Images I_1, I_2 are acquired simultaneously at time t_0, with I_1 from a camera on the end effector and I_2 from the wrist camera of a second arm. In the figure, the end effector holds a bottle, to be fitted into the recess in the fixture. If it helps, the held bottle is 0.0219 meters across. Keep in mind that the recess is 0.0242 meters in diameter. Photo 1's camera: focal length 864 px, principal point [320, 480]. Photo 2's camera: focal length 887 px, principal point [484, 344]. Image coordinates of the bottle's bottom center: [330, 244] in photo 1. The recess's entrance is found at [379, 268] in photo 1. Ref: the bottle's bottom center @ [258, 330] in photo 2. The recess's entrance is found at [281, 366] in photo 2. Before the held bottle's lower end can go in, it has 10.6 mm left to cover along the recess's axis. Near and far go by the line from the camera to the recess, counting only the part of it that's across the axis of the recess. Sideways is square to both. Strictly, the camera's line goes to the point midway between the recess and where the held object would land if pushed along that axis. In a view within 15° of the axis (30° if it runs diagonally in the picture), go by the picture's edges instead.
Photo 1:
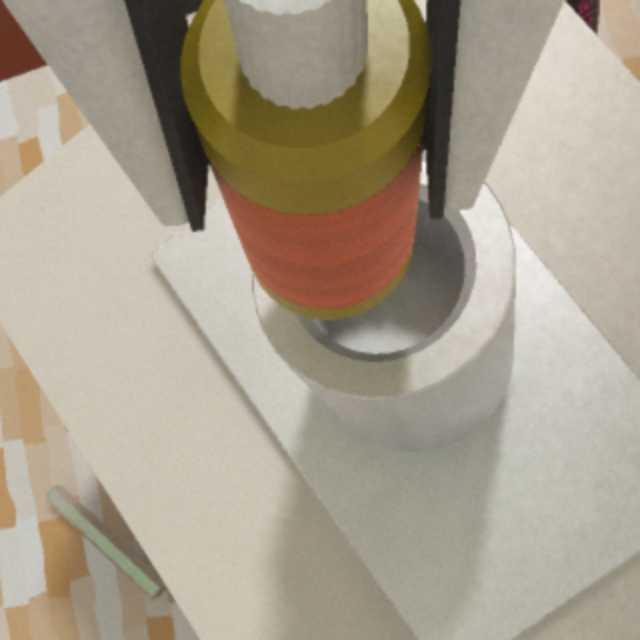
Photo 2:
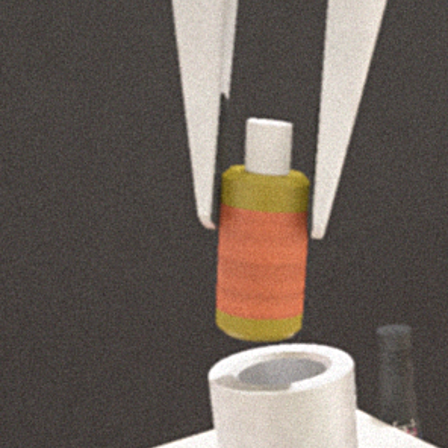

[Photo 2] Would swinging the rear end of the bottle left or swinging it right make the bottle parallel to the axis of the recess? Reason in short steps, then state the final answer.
Bottom at [258, 330]
50 mm back along its center line: [269, 139]
If it were straight, that would be at [238, 138]
The difference has a component of 30.0 px right
At about 4.12 px/mm, that's 30.0 / 4.12 = 7.3 mm
Its rear end leans asin(7.3 / 50) = 8° that way, so its bottom points left
Answer: left
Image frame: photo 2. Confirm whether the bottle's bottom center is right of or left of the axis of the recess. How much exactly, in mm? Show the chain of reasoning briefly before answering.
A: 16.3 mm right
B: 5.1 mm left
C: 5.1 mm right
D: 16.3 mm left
Bottom at [258, 330], recess at [281, 366]
Gap along the axis ≈ 10.6 mm
Pushed straight in, it lands at [262, 368]
Its miss has a component of 19.2 px left
Scale that way ≈ 3.8 px/mm
Offset = 19.2 / 3.8 = 5.1 mm
Answer: B
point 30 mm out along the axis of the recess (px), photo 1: [340, 171]
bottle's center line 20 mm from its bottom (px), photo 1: [320, 173]
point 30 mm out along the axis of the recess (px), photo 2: [271, 258]
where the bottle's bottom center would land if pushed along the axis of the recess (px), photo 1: [344, 272]
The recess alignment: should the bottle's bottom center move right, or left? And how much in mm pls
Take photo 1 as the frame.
4.7 mm right
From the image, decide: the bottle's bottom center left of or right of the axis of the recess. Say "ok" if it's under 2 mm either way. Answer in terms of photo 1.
left
